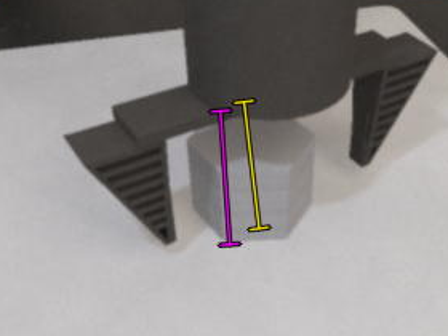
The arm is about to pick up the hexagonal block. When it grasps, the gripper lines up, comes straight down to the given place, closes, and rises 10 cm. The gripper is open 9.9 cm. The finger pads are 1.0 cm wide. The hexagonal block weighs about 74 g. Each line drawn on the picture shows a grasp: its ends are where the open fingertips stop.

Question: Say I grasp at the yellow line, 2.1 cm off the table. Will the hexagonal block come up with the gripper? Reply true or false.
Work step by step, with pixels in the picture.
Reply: Open fingertips: (244, 101) and (259, 228)
Way in: clear.
The fingers overlap it by 1.8 cm from their tips.
Width at the pads: 4.9 cm
Once gripped, the pads press on it head-on.
Weight: about 74 g
Center of mass: (252, 172), 0.0 cm horizontally from the middle of where it's gripped
The pads can hold that.
Answer: true
